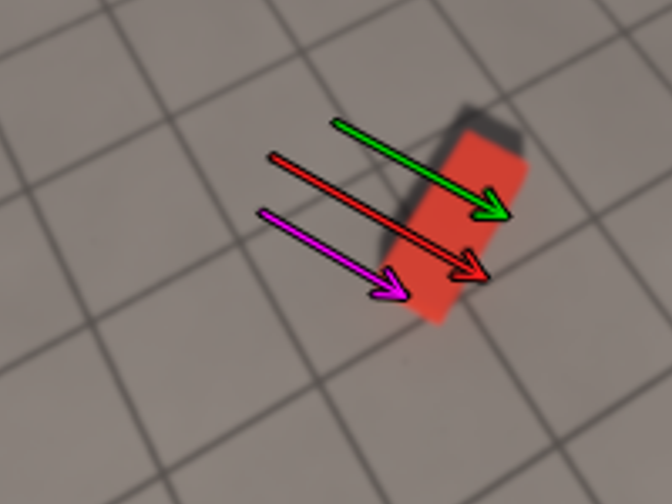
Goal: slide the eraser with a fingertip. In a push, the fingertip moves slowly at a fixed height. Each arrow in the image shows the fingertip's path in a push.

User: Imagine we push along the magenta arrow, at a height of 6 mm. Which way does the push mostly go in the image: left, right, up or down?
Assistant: right

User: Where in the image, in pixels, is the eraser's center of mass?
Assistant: (454, 226)

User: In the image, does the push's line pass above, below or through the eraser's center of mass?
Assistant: Below it

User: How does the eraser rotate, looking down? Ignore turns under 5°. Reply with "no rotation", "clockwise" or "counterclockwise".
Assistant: counterclockwise
